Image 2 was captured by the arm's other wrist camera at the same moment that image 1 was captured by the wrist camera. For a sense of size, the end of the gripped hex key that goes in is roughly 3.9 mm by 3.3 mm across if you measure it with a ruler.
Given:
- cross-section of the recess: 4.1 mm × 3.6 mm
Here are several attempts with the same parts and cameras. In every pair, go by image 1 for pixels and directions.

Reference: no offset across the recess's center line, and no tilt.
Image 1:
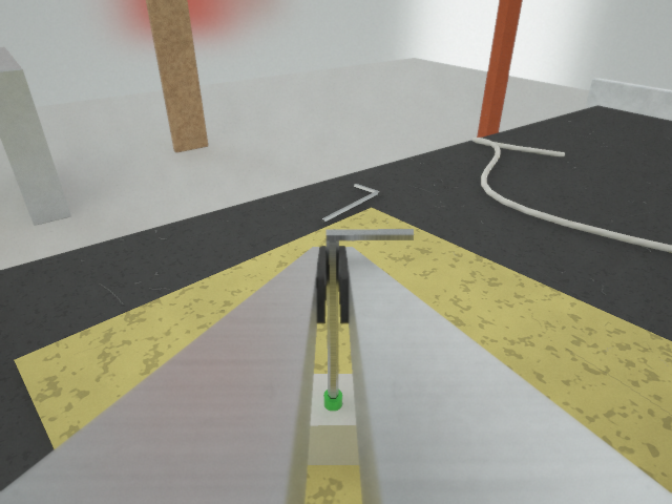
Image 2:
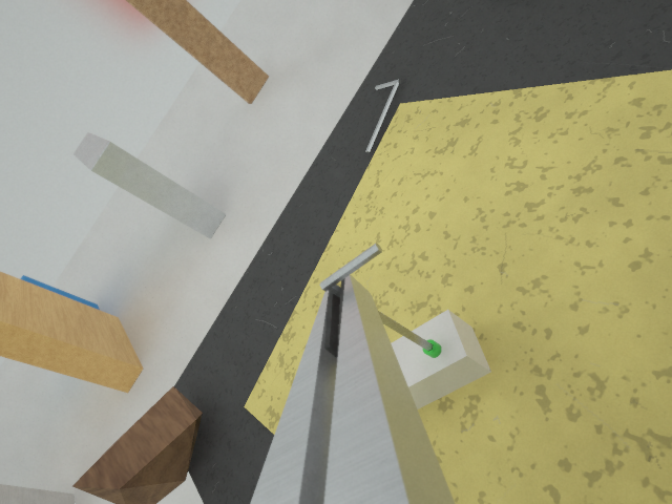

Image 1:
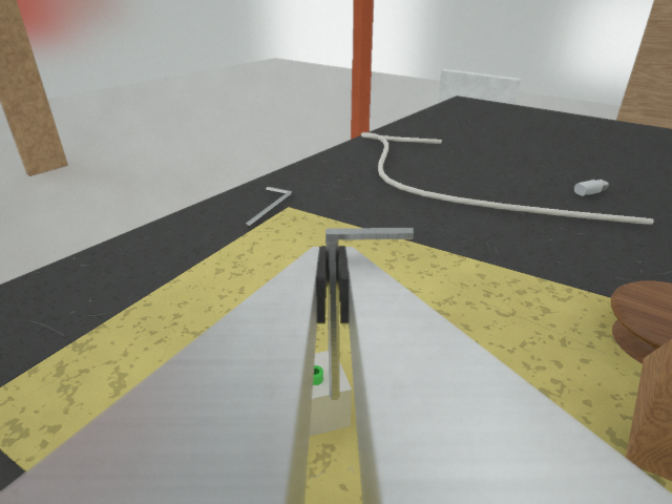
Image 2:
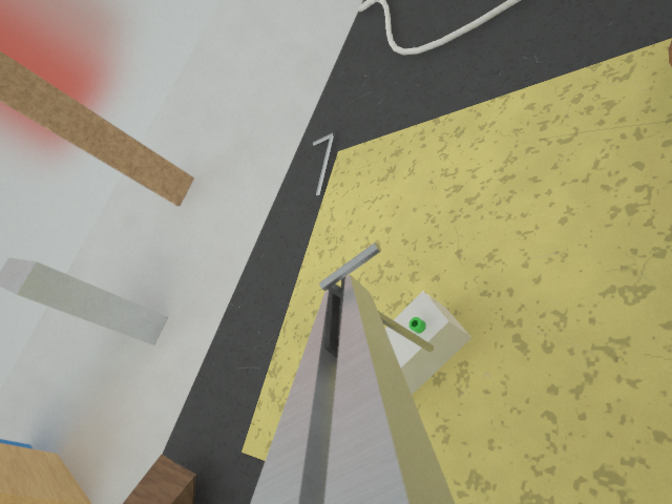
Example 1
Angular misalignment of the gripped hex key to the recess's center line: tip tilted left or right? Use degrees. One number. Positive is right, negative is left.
1
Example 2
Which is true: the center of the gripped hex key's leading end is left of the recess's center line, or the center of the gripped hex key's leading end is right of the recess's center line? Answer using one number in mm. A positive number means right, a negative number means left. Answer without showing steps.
7.4
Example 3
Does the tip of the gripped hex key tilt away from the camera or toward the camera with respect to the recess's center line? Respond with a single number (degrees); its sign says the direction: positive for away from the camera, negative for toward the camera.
-1
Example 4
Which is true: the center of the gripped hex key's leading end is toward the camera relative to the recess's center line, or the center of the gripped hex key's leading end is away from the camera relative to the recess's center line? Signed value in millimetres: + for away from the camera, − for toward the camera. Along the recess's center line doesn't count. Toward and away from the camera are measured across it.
-22.9
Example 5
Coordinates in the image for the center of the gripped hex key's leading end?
x=334, y=397
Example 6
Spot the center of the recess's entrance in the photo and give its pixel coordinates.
x=315, y=371

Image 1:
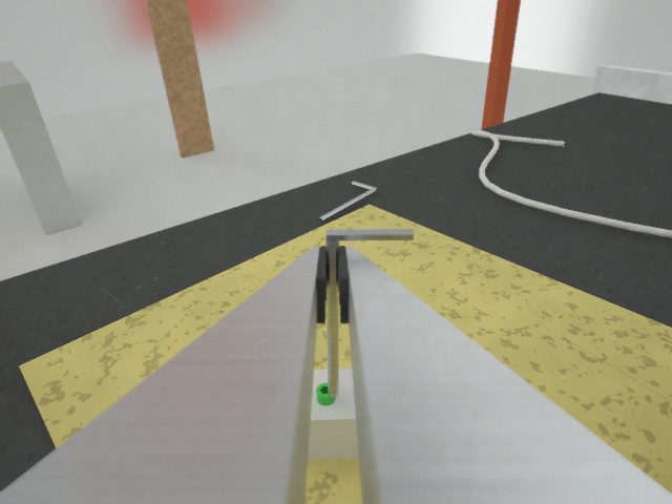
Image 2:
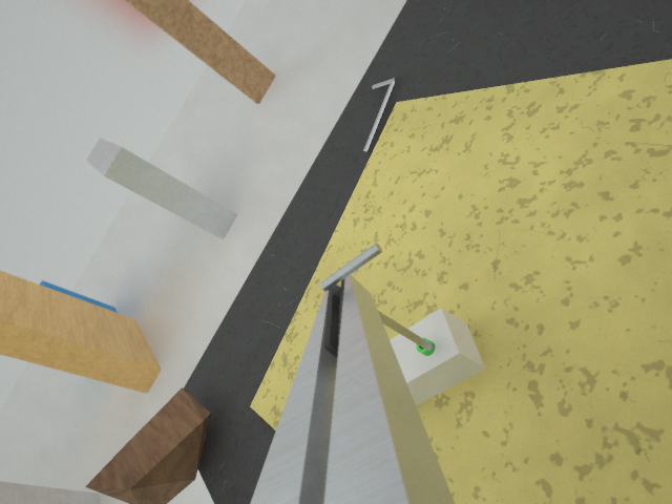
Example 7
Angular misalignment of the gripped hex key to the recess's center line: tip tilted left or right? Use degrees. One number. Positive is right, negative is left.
-2
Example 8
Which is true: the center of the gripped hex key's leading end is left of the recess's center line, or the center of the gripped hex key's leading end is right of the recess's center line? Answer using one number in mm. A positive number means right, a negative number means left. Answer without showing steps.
2.7
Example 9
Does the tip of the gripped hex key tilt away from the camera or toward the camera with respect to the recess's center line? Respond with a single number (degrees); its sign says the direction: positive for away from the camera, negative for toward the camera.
0
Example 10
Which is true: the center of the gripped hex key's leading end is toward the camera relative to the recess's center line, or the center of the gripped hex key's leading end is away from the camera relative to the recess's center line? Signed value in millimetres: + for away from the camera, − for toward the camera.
-2.7
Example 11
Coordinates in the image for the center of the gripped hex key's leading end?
x=333, y=394
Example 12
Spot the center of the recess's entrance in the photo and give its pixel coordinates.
x=325, y=390
